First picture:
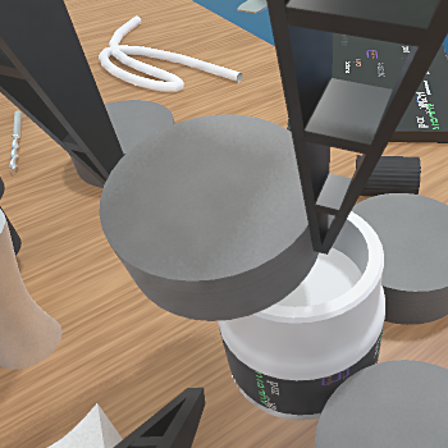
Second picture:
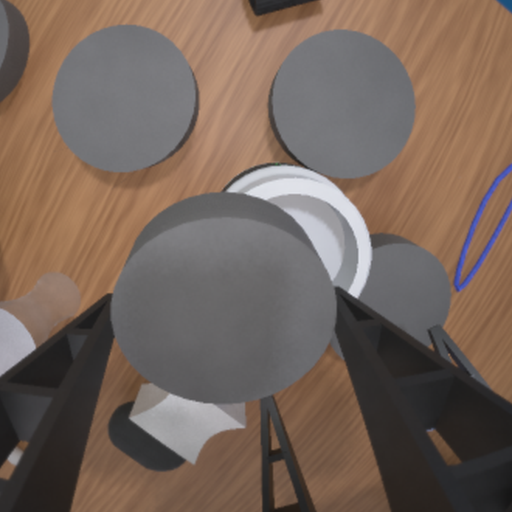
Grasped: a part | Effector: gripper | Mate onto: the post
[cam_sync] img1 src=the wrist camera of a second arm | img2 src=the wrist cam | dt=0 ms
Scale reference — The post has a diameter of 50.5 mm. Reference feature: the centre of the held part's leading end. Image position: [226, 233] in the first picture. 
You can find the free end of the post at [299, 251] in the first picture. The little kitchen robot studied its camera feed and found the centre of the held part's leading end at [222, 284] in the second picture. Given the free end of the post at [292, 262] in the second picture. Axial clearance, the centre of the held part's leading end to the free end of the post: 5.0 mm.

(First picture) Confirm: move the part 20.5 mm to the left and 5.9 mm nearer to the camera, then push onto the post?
No. That move goes the wrong way. Swing the part's back end 2.9 degrees to the right and 9.7 degrees further from the camera, pivoting on its leading end. Shift the part 20.5 mm to the right and 5.9 mm nearer to the camera. Then guide it straight on.
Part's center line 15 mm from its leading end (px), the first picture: [216, 200]
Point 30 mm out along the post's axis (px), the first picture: [295, 168]
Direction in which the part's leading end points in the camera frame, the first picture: [0.02, 0.58, 0.82]
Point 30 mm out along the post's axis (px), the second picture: [309, 297]
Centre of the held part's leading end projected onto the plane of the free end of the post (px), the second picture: [223, 279]
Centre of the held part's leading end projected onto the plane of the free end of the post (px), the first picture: [228, 245]
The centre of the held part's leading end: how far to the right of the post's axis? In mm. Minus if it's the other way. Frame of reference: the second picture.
-21.3
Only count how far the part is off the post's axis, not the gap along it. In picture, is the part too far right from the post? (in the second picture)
No
